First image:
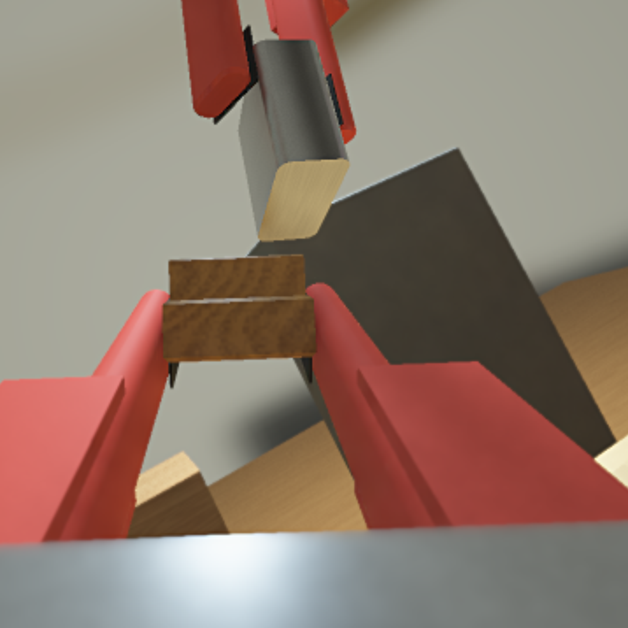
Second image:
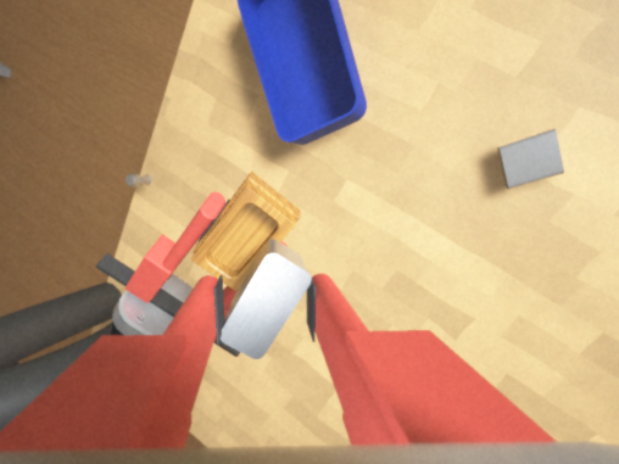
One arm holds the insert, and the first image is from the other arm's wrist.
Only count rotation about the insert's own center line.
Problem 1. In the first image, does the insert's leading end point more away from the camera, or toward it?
Toward

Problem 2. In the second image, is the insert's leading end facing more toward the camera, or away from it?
Away

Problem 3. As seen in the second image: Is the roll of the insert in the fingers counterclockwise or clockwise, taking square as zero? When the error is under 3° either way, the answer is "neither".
Clockwise
